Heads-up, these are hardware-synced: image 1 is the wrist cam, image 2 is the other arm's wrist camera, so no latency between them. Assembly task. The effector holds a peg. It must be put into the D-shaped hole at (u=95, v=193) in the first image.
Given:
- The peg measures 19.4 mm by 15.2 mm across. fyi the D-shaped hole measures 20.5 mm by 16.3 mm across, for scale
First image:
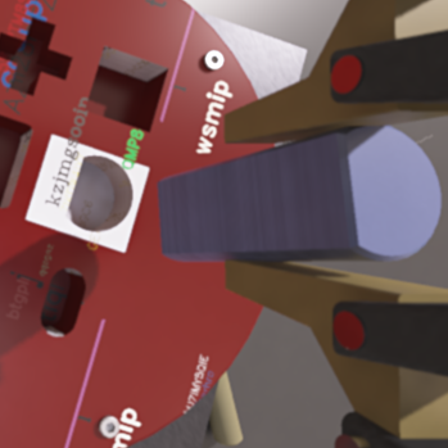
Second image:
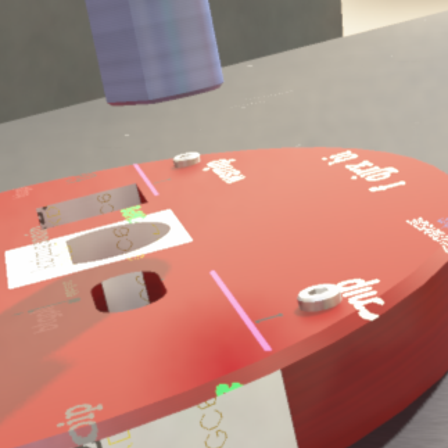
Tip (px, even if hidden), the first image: (180, 218)
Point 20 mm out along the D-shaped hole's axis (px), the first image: (130, 187)
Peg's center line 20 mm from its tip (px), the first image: (245, 209)
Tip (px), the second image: (161, 98)
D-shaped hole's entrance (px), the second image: (106, 242)
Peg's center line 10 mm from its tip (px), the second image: (147, 32)
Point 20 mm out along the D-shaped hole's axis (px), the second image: (75, 117)
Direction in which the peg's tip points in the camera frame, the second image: [0.19, 0.97, 0.18]
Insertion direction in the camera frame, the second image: [0.21, 0.94, 0.26]
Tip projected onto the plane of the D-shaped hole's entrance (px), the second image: (190, 225)
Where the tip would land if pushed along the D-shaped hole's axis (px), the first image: (138, 219)
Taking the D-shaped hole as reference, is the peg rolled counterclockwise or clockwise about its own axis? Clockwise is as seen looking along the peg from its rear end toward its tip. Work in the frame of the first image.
Counterclockwise
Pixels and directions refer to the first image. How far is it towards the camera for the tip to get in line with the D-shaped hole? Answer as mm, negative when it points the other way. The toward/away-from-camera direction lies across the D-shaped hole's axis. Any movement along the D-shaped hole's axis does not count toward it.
10.7
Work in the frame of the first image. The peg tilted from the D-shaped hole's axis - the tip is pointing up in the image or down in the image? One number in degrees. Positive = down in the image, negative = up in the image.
3.4
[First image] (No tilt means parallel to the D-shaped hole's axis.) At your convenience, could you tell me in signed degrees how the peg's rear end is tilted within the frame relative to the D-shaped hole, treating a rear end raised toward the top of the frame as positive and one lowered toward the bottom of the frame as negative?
+3.4°
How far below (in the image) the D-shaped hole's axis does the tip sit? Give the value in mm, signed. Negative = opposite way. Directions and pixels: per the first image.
8.0
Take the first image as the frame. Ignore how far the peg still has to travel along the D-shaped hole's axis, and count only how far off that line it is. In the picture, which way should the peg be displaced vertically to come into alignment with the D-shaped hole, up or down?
Up
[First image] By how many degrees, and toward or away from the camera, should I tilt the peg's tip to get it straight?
3.9 degrees, away from the camera.
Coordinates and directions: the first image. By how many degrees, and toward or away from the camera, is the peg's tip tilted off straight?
3.9 degrees, toward the camera.
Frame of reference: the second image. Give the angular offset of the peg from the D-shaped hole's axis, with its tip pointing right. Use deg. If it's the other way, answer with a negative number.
-1.8
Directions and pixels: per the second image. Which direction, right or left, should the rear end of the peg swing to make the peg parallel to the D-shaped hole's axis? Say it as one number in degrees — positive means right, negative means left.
-1.8
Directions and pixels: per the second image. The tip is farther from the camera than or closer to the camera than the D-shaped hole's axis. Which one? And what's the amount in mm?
2.0 mm closer
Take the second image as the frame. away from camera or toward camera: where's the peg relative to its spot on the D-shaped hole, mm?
toward camera, 2.0 mm
